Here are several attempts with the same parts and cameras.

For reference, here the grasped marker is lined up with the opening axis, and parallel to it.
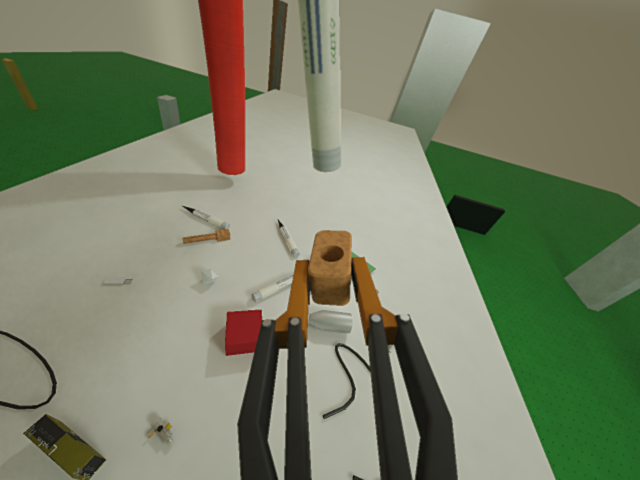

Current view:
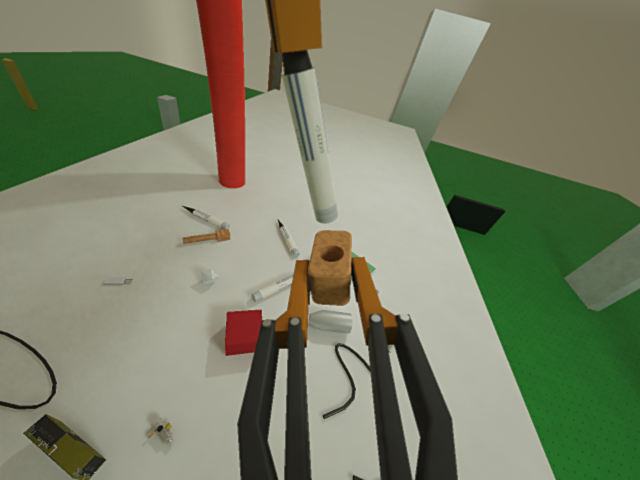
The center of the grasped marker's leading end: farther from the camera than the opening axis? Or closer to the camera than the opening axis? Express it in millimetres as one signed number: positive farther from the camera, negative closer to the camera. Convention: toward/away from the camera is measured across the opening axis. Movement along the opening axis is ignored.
6.2
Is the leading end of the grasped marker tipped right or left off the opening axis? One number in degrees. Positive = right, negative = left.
6
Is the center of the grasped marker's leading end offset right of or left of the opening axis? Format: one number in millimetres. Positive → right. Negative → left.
-1.8
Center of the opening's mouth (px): (331, 253)
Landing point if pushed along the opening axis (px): (328, 247)

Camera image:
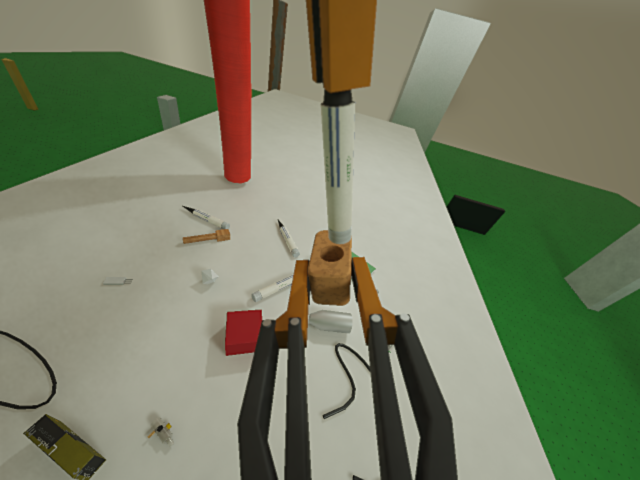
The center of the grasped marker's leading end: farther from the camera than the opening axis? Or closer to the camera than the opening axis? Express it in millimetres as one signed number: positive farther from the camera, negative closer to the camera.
0.0
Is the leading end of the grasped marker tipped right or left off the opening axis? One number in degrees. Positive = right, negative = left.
0
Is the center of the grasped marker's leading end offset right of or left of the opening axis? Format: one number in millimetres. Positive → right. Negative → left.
6.1
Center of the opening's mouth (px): (331, 253)
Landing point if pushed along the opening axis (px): (340, 253)

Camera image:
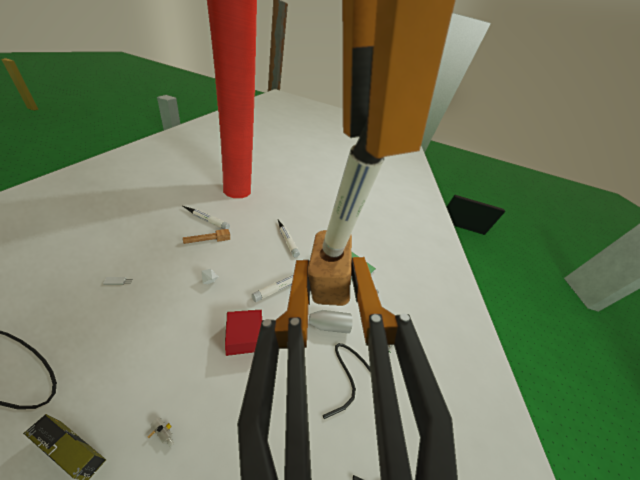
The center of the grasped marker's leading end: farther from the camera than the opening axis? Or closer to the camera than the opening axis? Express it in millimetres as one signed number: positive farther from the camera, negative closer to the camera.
2.7
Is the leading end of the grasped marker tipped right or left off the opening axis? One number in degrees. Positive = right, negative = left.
-12
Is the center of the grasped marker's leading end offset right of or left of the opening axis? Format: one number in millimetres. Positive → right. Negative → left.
1.0
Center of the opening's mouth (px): (331, 253)
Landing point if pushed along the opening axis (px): (332, 250)

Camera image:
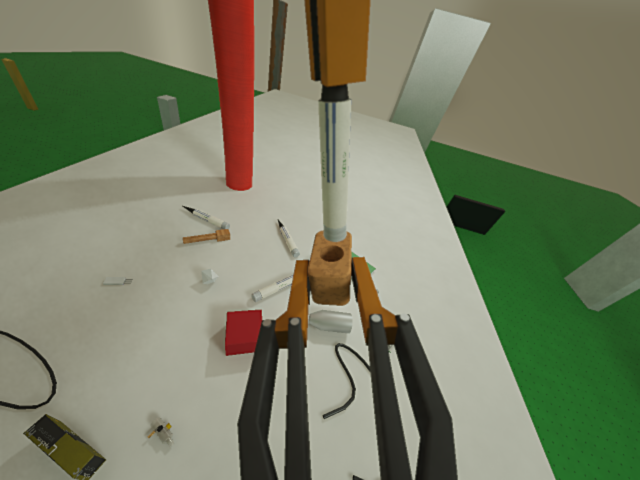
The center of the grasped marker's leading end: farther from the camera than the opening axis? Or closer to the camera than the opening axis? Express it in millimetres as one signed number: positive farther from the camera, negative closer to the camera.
1.6
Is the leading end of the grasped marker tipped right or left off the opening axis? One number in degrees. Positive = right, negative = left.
-2
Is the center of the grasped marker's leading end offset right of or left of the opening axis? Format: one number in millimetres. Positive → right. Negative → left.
2.8
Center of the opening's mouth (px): (331, 253)
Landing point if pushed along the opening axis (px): (335, 251)

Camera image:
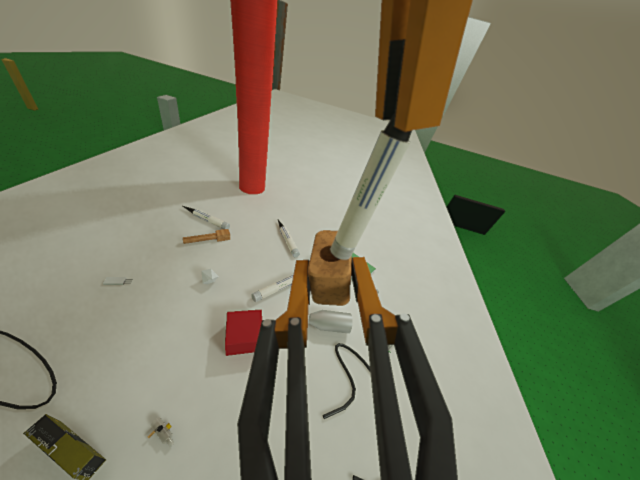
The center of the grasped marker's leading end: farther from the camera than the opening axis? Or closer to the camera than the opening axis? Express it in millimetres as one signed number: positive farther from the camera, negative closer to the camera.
-2.2
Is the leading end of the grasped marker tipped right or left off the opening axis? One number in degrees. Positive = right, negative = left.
-20
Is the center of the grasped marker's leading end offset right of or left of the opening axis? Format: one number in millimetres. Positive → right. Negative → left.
6.2
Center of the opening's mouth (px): (331, 253)
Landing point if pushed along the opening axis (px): (340, 255)

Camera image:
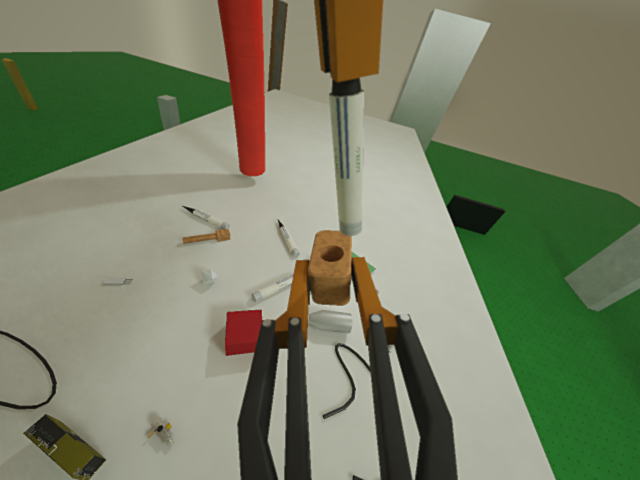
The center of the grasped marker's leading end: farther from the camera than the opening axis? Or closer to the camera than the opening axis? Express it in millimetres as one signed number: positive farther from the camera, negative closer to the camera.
3.8
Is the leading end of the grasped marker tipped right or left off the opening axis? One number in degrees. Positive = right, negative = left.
2
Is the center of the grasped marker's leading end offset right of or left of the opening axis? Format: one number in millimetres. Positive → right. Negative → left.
13.4
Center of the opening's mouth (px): (331, 253)
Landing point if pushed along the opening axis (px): (350, 249)
